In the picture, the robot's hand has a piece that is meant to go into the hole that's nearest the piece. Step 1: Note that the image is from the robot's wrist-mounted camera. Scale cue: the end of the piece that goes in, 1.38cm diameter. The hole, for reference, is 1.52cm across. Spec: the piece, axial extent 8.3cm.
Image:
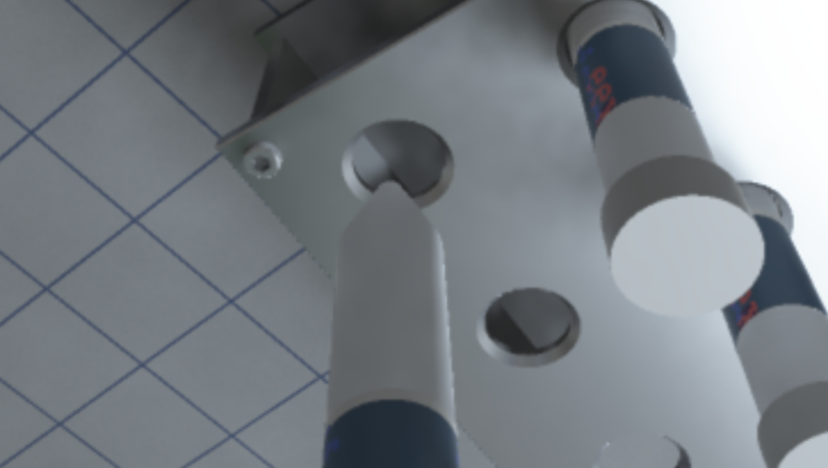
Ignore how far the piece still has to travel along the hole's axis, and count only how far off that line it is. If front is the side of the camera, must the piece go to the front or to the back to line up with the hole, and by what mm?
To the back, 7.9 mm.
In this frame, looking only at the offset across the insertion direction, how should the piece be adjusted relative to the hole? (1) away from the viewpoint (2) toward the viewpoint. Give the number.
1
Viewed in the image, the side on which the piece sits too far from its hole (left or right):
Left
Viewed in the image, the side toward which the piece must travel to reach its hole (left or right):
Right
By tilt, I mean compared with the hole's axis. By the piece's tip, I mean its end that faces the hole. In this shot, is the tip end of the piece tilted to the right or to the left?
It's tilted to the left.
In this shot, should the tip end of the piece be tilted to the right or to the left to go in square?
It should be tilted to the right.
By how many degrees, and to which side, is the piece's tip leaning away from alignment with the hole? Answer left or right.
3 degrees, left
